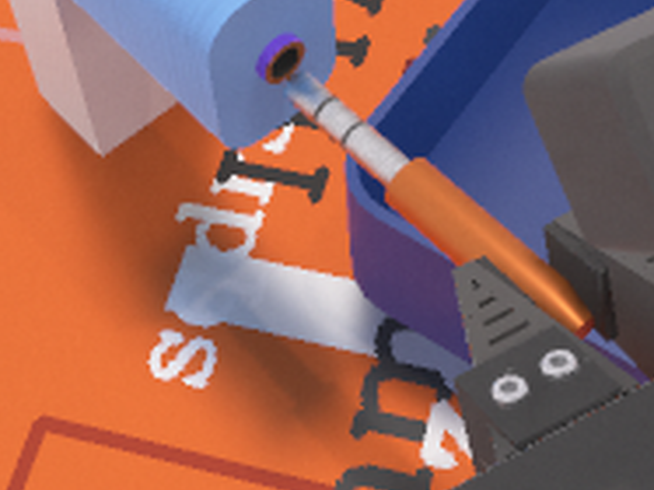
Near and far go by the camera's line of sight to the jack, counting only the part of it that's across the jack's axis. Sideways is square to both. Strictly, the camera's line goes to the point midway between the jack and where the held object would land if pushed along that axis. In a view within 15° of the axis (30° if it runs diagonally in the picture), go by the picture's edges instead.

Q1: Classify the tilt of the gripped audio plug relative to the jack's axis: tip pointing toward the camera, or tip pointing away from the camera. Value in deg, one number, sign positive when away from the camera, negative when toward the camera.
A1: 2

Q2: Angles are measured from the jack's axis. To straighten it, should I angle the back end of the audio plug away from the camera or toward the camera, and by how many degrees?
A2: Away from the camera, 2 degrees

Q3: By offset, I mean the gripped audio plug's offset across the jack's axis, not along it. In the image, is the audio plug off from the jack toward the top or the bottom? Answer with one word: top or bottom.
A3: bottom

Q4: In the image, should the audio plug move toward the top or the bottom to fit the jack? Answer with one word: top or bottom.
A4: top

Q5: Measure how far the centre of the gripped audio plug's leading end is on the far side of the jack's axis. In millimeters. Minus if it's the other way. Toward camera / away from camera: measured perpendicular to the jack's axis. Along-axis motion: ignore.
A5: 4.4

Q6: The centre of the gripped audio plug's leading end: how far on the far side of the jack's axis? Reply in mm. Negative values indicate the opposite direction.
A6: 4.4
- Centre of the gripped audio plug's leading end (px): [293, 82]
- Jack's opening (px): [285, 62]
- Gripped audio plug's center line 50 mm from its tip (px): [489, 253]
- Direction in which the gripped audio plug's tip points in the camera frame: [-0.65, -0.56, 0.51]
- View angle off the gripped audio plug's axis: 60 deg
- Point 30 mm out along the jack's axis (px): [399, 164]
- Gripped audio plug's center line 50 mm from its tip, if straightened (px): [488, 257]
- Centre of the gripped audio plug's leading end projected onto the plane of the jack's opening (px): [287, 77]
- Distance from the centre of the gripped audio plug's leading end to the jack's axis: 4.7 mm
